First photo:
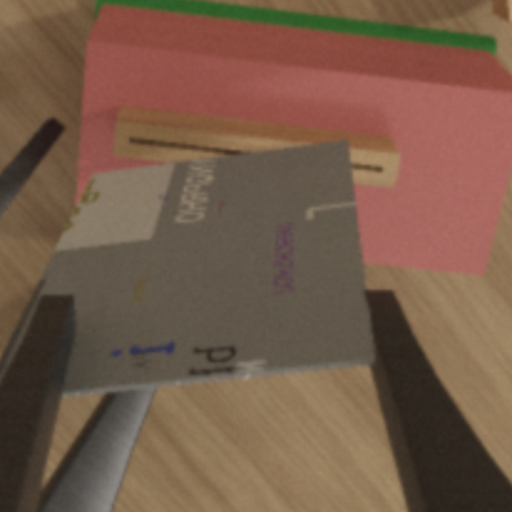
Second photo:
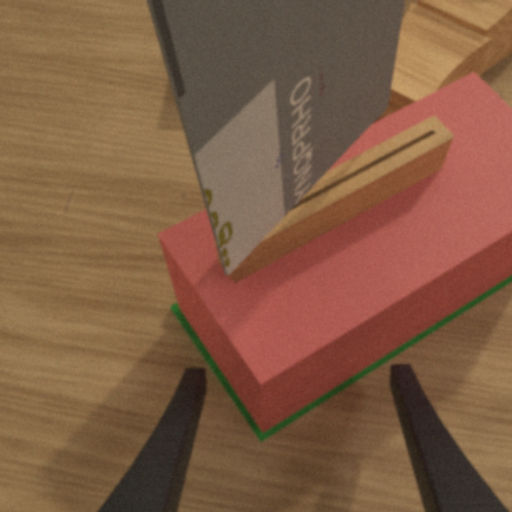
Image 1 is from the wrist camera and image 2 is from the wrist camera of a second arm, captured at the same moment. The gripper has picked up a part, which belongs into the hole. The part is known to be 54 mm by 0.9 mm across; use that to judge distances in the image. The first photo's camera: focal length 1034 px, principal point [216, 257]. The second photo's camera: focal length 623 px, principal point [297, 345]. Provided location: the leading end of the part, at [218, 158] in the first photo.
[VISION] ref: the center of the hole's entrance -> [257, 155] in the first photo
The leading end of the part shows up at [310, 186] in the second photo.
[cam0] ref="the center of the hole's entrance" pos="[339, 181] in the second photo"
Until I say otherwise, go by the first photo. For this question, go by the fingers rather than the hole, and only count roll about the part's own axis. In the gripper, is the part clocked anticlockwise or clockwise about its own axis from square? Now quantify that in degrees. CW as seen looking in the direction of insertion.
anticlockwise, 9°

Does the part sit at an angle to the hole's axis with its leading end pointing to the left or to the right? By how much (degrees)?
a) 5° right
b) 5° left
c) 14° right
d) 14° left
a

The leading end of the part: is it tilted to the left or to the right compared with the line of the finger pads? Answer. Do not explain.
right

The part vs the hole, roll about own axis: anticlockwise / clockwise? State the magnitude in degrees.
anticlockwise, 17°

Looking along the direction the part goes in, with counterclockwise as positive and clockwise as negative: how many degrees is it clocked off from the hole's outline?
17°

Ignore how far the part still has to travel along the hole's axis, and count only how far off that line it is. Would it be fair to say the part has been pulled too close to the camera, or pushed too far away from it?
pulled

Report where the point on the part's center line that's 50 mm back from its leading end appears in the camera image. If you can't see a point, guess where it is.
[196, 264]

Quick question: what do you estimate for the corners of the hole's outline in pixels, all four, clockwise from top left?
[134, 138], [378, 166], [377, 171], [134, 143]

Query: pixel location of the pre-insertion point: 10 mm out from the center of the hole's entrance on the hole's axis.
[259, 172]

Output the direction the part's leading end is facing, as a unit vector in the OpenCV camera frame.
[0.07, -0.43, 0.90]

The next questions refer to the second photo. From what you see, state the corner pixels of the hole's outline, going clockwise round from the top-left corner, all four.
[237, 233], [428, 131], [432, 135], [240, 237]

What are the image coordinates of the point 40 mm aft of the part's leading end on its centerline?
[309, 31]

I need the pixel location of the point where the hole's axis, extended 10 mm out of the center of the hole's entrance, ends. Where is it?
[344, 150]

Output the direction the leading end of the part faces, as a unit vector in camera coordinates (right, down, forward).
[0.02, 0.35, 0.94]

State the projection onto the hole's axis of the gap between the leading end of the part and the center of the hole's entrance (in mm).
4 mm

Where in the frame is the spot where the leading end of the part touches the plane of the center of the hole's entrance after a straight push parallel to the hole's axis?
[309, 198]

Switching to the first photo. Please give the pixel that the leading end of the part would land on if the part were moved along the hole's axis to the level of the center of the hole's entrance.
[218, 151]
